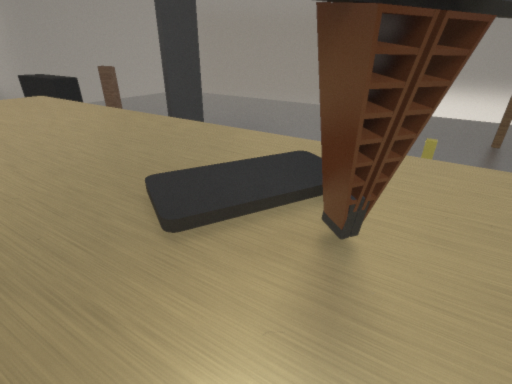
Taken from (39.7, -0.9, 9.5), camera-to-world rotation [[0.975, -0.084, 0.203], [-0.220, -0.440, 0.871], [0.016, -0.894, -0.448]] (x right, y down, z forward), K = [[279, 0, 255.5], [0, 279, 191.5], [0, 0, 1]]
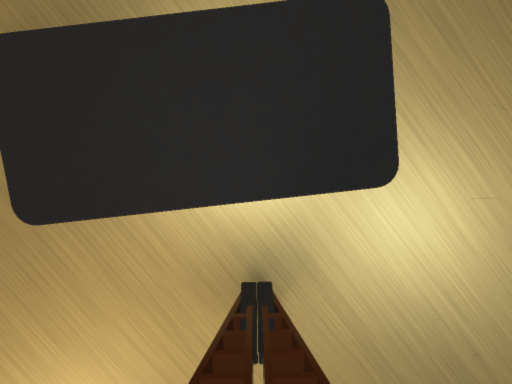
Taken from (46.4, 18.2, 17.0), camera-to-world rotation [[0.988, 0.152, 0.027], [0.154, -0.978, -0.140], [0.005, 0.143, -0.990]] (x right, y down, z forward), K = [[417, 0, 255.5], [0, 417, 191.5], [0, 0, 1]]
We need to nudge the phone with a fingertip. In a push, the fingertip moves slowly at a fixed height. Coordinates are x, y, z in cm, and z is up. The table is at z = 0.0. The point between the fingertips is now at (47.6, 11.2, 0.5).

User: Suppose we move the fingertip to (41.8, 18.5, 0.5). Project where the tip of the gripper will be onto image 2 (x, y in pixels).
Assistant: (138, 103)

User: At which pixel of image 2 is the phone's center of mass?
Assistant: (196, 113)

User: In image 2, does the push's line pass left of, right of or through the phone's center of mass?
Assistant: Left of it

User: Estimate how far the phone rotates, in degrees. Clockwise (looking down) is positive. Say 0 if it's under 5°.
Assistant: 29

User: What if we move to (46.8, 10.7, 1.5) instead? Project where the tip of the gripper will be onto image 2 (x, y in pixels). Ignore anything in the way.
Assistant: (235, 322)

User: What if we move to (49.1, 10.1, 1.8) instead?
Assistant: (291, 348)
